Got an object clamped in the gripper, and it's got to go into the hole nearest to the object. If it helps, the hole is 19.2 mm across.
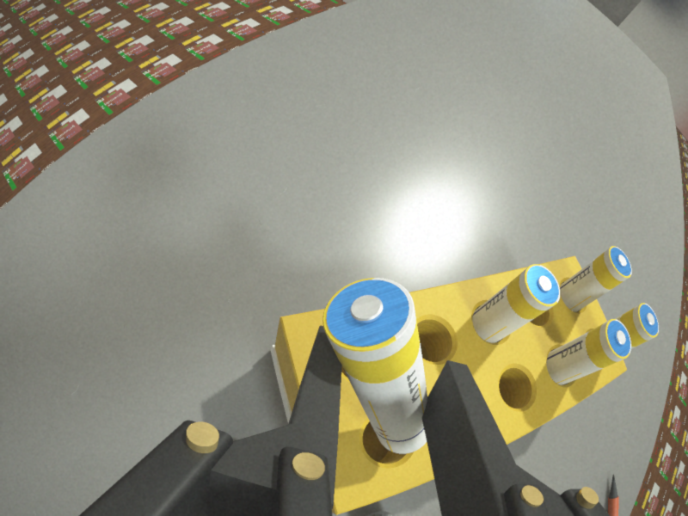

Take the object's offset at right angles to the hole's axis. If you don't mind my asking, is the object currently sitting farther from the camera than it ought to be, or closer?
farther
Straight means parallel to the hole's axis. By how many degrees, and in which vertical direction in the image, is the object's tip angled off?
21° down
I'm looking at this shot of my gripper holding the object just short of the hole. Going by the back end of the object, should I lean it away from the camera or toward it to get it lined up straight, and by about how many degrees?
Away from the camera, 23°
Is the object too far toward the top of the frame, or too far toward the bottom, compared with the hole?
Too far toward the top
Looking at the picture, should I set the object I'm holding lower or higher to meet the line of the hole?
lower
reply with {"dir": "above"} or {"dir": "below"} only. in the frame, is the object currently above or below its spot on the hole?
{"dir": "above"}
